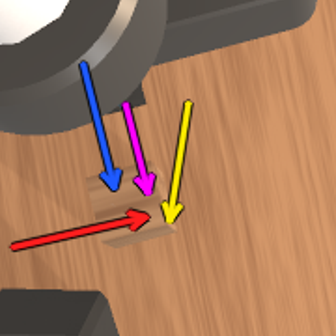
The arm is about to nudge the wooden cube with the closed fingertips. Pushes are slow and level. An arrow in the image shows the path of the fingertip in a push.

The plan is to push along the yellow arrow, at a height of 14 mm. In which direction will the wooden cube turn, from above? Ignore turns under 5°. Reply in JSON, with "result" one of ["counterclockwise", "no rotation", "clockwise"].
{"result": "clockwise"}
